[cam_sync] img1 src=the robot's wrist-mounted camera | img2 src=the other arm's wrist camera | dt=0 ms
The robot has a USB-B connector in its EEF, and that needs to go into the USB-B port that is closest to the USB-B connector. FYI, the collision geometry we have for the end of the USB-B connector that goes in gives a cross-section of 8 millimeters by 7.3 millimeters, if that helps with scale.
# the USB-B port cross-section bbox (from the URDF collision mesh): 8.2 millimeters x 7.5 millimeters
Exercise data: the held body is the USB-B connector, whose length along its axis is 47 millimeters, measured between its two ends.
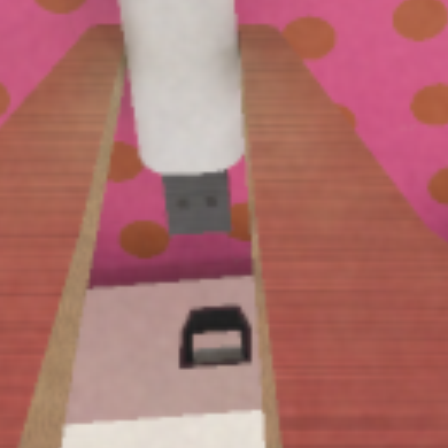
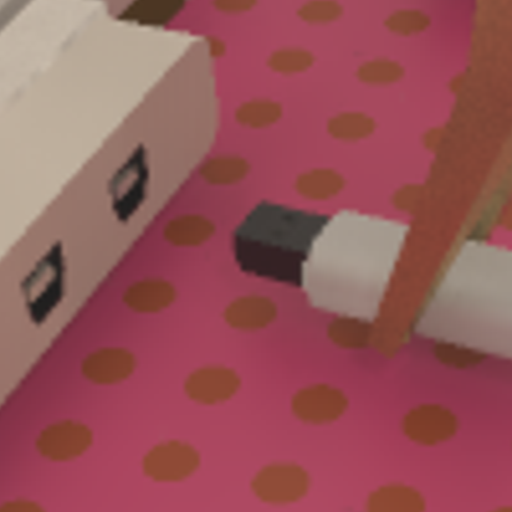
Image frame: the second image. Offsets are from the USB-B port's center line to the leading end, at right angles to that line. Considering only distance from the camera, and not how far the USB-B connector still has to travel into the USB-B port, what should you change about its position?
Move it closer to the camera

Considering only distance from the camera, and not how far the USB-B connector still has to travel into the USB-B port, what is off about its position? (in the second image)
It is too far from the camera

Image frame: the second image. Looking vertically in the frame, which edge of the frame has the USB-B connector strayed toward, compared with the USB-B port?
The bottom edge

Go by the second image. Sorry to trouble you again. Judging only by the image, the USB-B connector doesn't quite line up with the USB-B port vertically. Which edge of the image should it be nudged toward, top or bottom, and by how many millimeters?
Top, 3.1 mm

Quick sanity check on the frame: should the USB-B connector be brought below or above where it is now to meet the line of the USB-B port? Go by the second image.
Above

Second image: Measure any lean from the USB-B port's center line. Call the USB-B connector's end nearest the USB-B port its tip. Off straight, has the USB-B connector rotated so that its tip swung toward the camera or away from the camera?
Away from the camera

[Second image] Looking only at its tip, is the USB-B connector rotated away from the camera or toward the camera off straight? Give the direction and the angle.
Away from the camera, 2°

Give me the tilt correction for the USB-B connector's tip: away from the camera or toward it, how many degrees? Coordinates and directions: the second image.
Toward the camera, 2°
